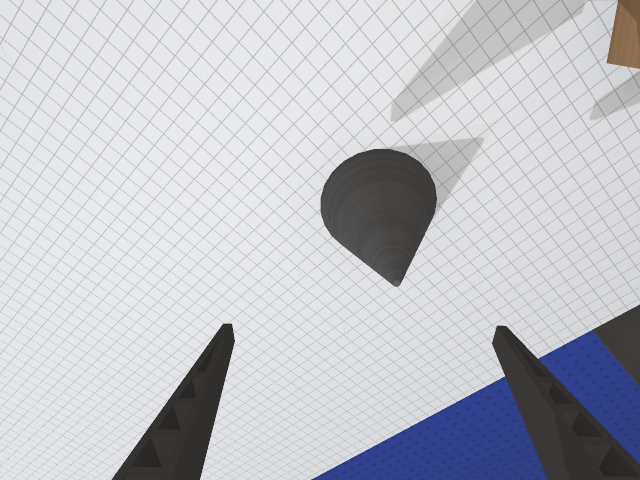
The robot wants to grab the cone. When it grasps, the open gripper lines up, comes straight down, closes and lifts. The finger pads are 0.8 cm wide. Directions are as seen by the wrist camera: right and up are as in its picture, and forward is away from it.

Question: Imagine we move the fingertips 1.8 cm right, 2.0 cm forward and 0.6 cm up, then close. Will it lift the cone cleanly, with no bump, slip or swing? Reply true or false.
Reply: false

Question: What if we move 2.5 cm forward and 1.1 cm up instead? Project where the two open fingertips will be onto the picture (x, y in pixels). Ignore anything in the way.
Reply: (247, 290) and (465, 291)

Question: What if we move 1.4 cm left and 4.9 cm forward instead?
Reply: (226, 306) and (413, 308)

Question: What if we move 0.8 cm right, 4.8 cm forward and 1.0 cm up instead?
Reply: (274, 284) and (464, 285)

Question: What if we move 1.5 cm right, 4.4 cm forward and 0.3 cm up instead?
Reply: (288, 302) and (483, 304)
